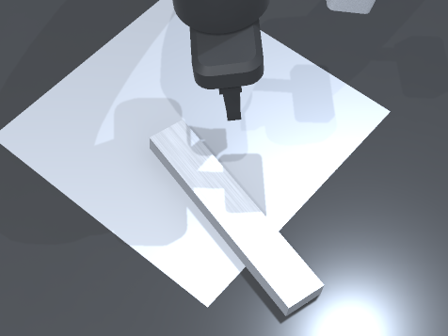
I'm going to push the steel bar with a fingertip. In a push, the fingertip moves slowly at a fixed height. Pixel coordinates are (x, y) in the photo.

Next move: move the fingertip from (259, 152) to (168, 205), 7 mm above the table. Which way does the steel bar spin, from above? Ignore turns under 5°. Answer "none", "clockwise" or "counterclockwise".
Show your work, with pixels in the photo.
In the photo, it goes mostly left.
The center of mass is at (231, 212).
The push's line passes above the center of mass.
Pushing left, above the center of mass, turns it counterclockwise.
Answer: counterclockwise
